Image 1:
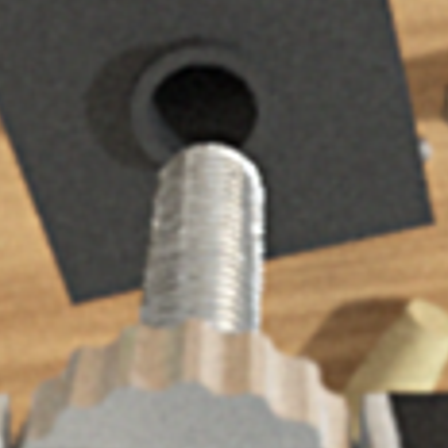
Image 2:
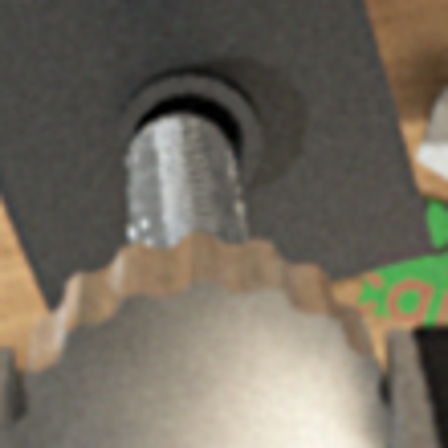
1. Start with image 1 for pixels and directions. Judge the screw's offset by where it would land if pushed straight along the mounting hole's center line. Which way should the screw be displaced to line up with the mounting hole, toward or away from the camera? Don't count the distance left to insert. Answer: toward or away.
toward
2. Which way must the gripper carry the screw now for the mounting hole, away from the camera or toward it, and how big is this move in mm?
Toward the camera, 3.4 mm.
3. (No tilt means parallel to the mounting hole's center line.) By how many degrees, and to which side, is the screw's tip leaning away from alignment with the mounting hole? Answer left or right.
3 degrees, right
